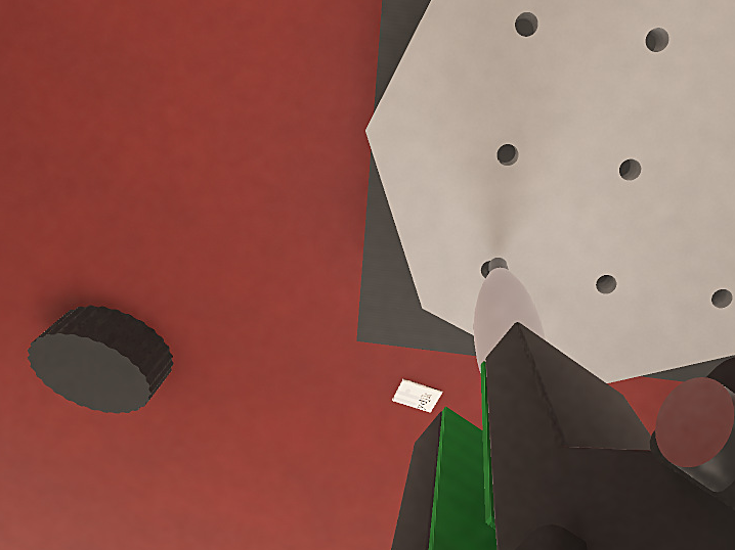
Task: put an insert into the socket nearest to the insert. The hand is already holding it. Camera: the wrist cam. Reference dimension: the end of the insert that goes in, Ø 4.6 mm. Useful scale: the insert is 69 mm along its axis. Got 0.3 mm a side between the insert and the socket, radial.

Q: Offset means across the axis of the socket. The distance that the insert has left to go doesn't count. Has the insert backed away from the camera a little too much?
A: No

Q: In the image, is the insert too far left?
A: No

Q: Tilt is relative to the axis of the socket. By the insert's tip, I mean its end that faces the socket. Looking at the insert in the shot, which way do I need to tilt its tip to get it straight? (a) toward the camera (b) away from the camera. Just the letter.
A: b

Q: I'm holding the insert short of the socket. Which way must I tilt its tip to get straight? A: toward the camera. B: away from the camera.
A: B
